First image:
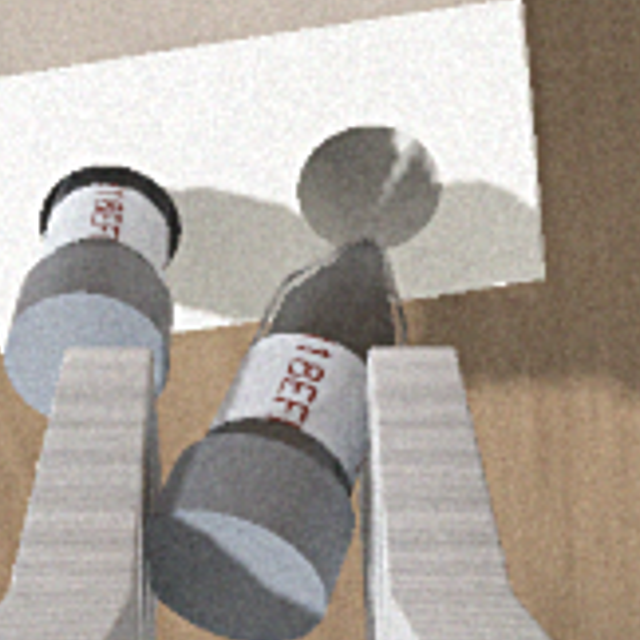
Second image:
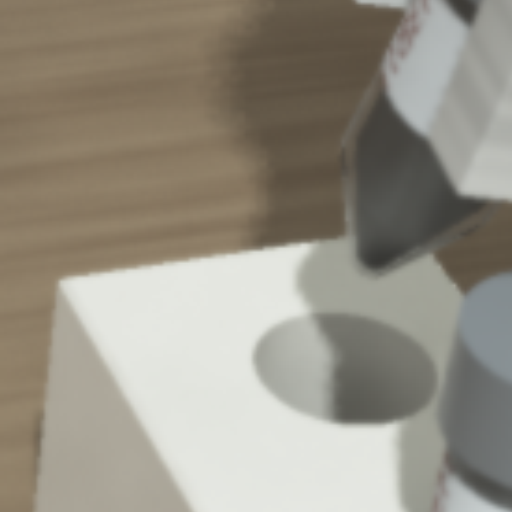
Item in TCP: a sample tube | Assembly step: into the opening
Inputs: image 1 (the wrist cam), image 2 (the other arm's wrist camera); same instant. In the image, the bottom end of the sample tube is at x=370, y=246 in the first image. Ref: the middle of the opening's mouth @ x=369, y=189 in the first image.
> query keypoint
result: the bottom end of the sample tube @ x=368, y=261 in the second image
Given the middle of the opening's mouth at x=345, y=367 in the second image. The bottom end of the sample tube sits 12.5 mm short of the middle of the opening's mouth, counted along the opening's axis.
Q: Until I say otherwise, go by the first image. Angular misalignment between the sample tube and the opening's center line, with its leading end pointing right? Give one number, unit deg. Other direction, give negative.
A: 19
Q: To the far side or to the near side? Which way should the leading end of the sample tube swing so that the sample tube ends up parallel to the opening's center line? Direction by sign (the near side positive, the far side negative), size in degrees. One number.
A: -4
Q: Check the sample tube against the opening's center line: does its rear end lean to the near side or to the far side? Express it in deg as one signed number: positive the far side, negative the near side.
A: 4
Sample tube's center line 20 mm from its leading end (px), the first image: x=319, y=367
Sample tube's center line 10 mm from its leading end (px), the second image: x=409, y=191
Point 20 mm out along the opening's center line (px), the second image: x=381, y=186
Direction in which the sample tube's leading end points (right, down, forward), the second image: [-0.21, 0.53, 0.82]
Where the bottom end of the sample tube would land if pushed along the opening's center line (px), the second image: x=346, y=372
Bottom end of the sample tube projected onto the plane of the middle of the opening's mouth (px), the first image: x=363, y=189
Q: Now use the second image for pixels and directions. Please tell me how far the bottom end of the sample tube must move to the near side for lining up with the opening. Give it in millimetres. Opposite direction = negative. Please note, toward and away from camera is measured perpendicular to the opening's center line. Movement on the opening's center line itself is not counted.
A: -1
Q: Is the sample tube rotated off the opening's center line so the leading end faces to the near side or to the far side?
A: Far side
